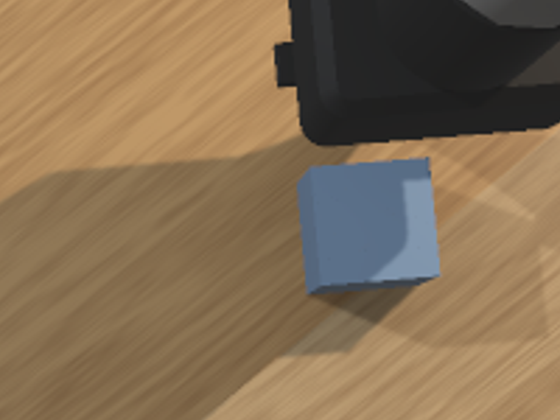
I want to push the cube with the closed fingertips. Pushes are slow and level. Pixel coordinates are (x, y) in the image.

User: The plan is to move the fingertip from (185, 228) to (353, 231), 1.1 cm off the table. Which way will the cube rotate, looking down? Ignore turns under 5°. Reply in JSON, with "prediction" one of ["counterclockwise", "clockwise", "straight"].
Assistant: {"prediction": "straight"}
